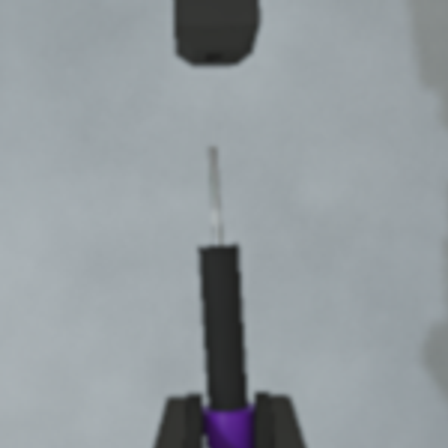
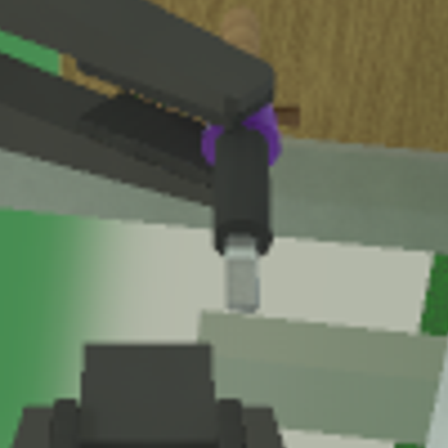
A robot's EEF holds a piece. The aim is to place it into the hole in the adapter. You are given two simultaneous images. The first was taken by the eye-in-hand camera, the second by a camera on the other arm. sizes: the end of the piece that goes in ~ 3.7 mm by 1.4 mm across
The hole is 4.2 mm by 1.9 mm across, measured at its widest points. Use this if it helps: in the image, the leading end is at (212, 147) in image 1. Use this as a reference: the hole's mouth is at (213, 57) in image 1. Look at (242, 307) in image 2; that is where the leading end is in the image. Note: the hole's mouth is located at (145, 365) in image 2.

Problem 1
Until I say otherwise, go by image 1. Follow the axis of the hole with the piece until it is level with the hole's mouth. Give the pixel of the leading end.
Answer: (211, 78)
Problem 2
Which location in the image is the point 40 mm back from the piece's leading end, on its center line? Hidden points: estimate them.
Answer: (229, 430)
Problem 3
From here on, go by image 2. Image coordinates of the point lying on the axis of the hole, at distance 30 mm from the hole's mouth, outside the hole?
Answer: (145, 204)
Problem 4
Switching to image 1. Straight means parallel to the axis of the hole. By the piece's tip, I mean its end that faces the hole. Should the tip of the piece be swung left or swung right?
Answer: It should be swung right.
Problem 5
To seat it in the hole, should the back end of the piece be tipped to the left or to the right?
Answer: left
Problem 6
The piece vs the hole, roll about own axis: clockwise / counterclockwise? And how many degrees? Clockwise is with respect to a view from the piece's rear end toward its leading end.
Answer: Unclear from this view: somewhere between 21.0 degrees clockwise and 9.0 degrees counterclockwise. I'd look again from closer, or from another side.
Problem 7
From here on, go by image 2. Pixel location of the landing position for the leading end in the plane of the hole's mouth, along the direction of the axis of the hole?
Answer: (248, 365)
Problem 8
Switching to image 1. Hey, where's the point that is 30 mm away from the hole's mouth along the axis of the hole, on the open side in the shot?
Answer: (217, 292)
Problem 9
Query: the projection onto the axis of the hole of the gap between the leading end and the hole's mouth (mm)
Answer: 9.6 mm
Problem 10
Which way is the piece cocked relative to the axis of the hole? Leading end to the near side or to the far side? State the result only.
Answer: near side
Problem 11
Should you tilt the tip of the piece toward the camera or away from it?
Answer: away
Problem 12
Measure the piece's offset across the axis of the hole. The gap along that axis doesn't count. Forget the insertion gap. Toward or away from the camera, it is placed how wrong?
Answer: Too far away from the camera
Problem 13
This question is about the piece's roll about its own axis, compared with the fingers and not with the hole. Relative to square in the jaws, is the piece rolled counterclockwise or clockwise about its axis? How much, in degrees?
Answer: Unclear from this view: probably between 25.0 degrees clockwise and 5.0 degrees counterclockwise. I'd look again from closer, or from another side.
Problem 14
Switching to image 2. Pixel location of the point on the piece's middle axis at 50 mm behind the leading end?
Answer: (241, 100)
